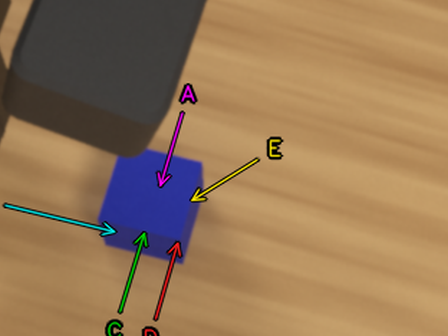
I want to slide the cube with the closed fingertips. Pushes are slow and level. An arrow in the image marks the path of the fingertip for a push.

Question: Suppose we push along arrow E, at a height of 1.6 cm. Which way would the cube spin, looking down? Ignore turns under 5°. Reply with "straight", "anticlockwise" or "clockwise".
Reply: straight
